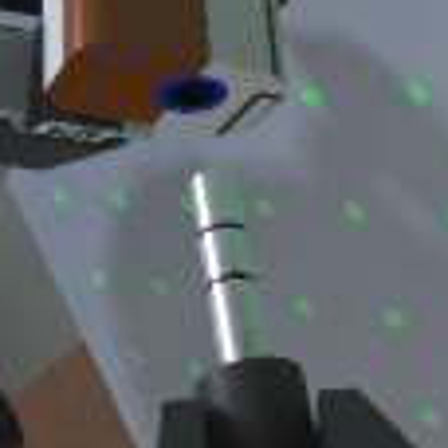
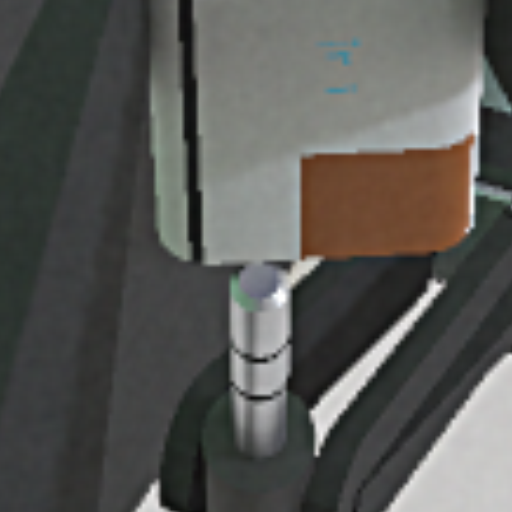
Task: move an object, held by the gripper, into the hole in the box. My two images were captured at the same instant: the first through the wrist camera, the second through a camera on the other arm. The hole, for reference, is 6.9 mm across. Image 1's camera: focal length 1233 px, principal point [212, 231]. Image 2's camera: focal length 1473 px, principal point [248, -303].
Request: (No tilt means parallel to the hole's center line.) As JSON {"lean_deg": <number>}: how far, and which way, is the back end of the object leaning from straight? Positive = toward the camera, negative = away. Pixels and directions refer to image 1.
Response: {"lean_deg": 8}

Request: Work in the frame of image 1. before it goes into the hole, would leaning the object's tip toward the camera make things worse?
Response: no

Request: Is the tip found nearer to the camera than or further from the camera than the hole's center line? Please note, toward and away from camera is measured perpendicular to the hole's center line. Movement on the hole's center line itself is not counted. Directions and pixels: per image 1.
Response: Further

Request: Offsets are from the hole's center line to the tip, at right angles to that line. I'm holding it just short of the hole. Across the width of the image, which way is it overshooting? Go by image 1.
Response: To the right.

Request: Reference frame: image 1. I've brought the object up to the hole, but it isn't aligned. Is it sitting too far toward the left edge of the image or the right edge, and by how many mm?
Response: The right edge, 1.8 mm

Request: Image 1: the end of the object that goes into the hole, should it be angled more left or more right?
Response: right

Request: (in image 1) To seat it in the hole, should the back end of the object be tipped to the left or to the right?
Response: left
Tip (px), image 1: [211, 177]
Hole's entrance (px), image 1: [191, 94]
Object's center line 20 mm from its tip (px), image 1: [235, 309]
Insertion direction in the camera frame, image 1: [-0.07, -0.91, 0.40]
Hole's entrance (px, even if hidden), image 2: [279, 189]
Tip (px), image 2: [259, 280]
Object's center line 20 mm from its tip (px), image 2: [259, 387]
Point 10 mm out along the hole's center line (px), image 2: [280, 262]
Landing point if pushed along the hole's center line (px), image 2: [257, 193]
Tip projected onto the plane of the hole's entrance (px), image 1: [205, 99]

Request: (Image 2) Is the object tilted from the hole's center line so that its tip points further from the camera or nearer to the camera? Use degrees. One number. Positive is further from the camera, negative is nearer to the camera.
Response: -9

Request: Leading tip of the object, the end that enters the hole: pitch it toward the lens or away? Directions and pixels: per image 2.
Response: Away
